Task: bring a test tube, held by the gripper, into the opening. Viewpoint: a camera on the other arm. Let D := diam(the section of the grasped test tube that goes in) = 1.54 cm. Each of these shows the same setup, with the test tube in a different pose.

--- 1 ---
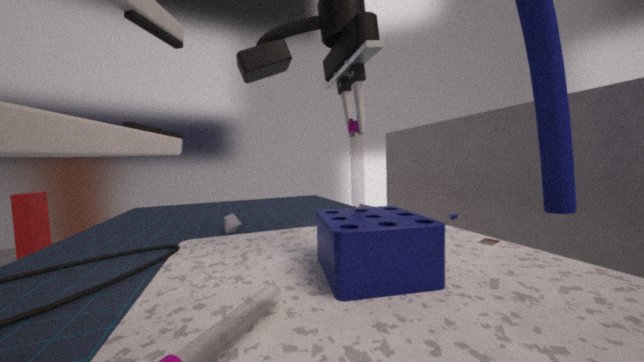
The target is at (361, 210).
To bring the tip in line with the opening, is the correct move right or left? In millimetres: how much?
right, 4 mm

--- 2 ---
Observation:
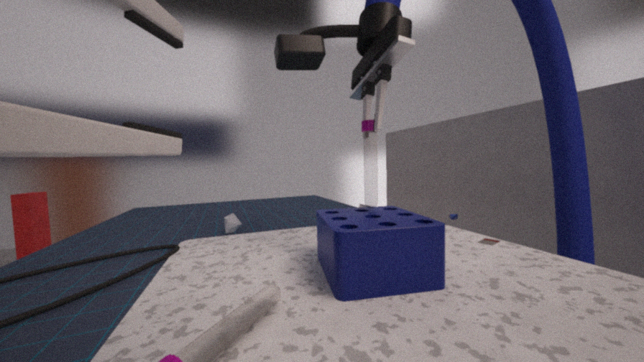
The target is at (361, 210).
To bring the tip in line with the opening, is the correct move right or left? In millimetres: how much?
left, 11 mm

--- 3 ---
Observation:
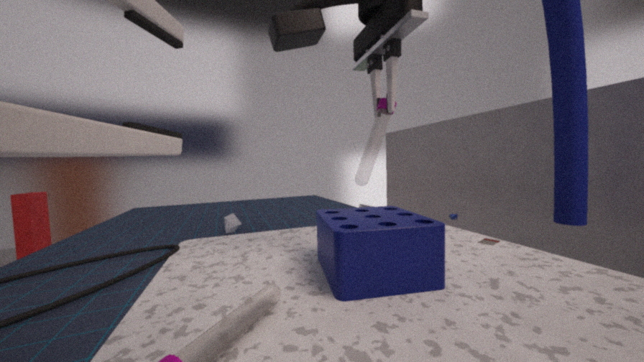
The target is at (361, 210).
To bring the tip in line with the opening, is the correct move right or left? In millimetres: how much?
right, 2 mm

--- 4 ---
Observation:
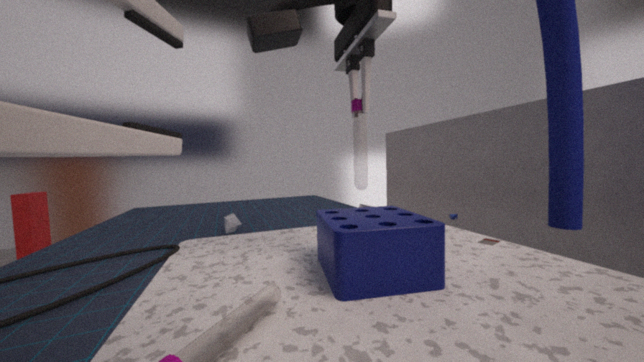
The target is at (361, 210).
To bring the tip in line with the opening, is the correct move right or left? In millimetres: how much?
0 mm

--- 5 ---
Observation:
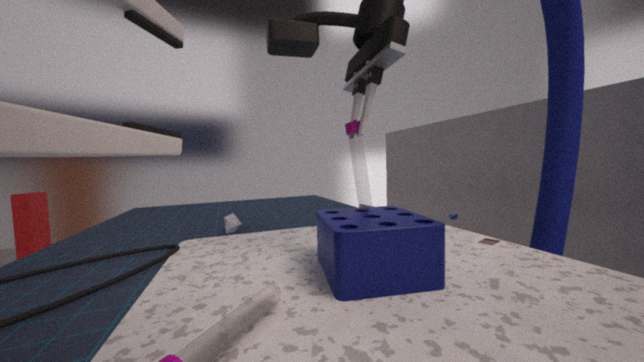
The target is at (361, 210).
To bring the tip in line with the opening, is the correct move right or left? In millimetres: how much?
left, 5 mm

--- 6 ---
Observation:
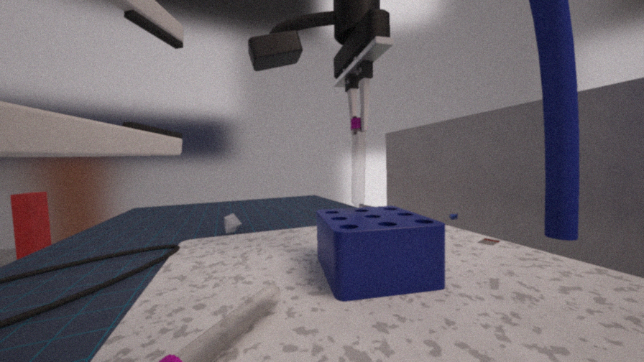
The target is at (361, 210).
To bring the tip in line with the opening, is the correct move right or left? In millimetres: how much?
right, 4 mm

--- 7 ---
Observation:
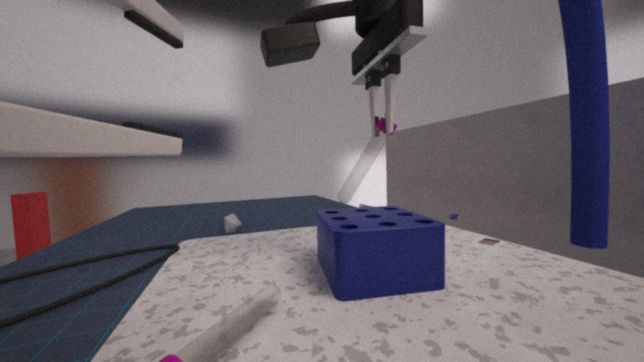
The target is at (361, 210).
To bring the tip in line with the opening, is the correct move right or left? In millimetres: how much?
right, 23 mm

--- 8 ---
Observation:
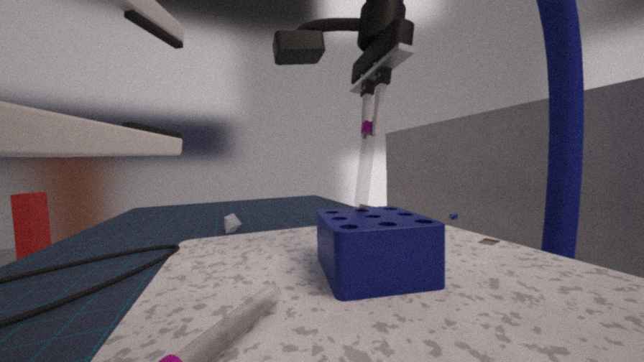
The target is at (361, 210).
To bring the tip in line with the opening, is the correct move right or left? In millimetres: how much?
right, 1 mm
